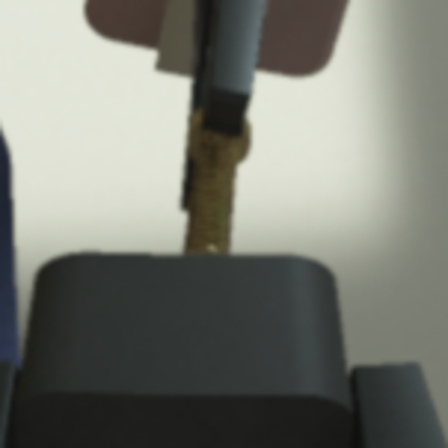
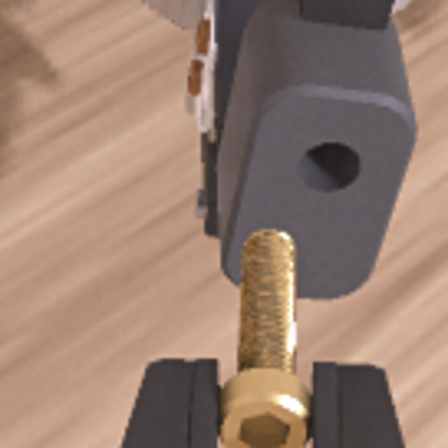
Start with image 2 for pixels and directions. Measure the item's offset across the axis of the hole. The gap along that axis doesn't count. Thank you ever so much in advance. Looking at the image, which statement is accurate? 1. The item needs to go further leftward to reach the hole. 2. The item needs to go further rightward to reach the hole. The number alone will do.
2
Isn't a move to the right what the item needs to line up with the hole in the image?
Yes
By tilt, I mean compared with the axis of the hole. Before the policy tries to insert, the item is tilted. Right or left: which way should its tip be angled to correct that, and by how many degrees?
Left, 4 degrees
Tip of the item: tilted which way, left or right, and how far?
4° to the right
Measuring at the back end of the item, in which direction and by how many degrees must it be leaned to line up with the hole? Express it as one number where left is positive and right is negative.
-4°
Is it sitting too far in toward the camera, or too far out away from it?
Too far out away from it
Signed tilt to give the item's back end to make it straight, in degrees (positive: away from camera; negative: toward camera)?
+6°
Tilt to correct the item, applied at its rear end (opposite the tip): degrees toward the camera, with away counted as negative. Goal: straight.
-6°
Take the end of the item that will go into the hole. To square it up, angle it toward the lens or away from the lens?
Toward the lens
